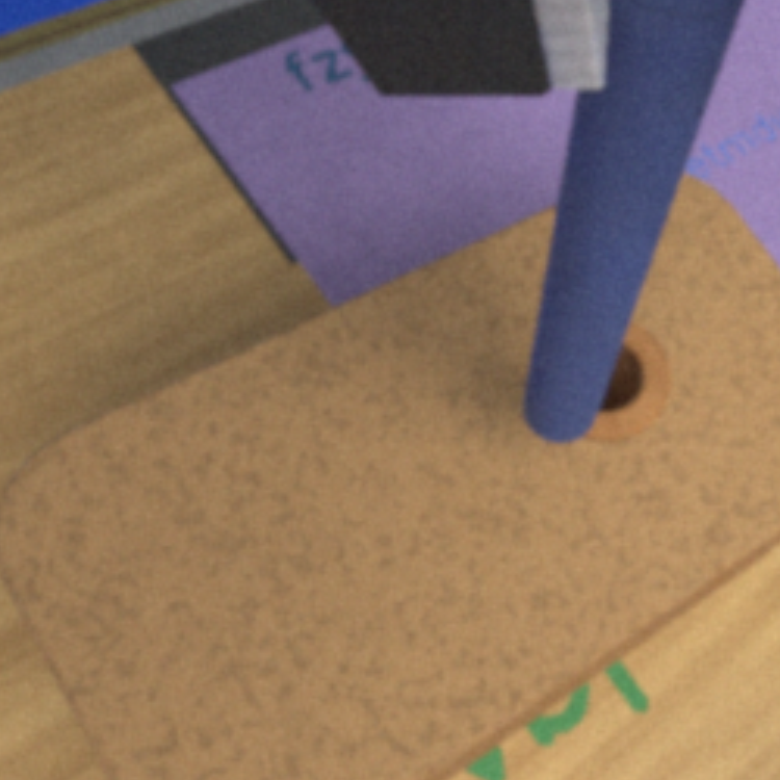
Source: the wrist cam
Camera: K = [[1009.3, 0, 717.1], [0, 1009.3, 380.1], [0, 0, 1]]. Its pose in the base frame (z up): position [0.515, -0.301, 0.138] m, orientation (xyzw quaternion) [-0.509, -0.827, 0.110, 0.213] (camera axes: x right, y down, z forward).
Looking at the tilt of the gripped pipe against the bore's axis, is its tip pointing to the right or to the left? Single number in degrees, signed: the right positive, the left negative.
0
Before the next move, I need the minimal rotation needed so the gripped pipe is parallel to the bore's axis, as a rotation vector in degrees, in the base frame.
[0, 0, 0]
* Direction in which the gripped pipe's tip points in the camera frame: [-0.24, 0.40, 0.89]
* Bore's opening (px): (604, 372)
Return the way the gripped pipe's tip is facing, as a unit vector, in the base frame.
[0.00, 0.00, -1.00]
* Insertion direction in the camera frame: [-0.24, 0.40, 0.89]
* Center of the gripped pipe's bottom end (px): (559, 408)
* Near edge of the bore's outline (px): (593, 408)
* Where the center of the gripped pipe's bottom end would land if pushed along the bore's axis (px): (549, 444)
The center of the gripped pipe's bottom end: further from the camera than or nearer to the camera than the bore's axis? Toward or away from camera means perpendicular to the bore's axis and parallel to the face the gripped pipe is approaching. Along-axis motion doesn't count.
Nearer
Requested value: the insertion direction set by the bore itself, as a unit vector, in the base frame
[0.00, 0.00, -1.00]
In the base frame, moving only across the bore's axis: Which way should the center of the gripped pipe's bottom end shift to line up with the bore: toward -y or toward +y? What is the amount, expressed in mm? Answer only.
+y, 1.3 mm
